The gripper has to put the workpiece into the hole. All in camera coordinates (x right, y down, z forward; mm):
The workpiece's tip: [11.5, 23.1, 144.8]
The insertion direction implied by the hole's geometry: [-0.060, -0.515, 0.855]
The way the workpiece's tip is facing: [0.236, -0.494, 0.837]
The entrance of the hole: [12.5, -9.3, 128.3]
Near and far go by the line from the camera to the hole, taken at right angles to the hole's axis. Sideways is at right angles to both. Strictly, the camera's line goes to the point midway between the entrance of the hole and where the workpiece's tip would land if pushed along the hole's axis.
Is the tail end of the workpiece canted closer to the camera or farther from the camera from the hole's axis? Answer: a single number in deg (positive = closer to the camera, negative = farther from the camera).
5
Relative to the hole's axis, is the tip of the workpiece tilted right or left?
Right
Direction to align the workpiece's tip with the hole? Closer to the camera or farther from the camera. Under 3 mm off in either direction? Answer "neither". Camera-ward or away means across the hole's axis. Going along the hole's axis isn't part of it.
Closer
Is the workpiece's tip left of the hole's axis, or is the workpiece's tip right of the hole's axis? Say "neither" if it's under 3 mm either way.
Left
